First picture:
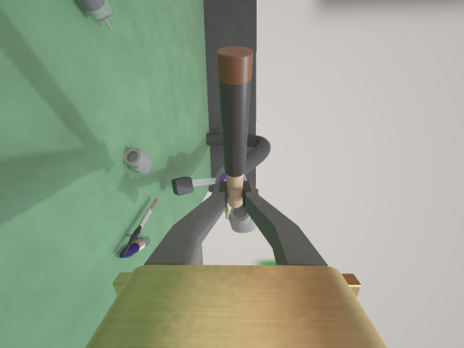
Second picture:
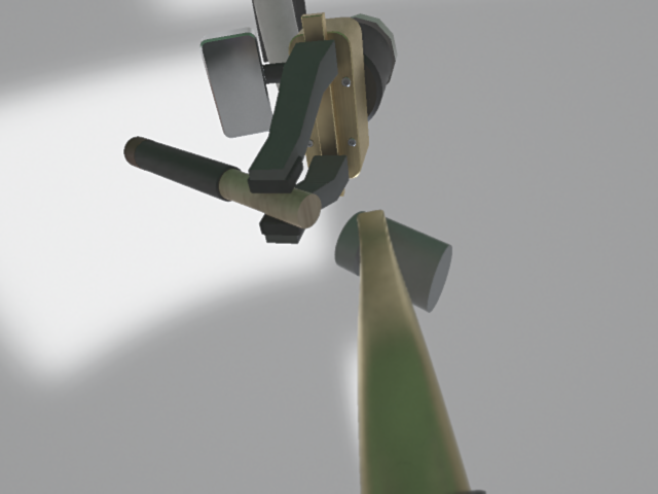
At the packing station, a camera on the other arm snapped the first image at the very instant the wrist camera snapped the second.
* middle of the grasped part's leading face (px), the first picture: (240, 211)
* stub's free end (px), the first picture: (235, 201)
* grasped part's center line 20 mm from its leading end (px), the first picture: (242, 221)
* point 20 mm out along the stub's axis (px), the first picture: (235, 212)
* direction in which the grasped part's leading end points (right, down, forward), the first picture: [-0.16, -0.68, -0.72]
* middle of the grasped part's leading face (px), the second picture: (351, 238)
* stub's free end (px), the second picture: (309, 211)
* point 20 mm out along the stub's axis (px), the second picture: (351, 226)
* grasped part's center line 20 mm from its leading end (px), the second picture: (399, 261)
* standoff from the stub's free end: 19.5 mm
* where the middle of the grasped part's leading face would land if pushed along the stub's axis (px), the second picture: (311, 223)
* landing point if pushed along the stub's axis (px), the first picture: (240, 201)

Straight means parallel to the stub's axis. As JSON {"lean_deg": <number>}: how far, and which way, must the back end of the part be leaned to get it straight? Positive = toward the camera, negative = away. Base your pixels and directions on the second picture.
{"lean_deg": 7}

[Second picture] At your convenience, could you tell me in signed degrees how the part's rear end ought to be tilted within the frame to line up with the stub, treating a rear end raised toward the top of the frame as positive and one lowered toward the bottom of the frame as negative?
+5°

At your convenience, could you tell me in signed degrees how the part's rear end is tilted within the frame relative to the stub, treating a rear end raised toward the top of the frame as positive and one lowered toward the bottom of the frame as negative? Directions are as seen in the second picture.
-5°

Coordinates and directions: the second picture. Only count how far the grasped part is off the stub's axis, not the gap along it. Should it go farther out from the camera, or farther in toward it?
Farther in toward the camera, 3.6 mm.

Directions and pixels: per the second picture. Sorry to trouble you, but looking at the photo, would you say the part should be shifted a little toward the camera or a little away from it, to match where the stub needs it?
toward
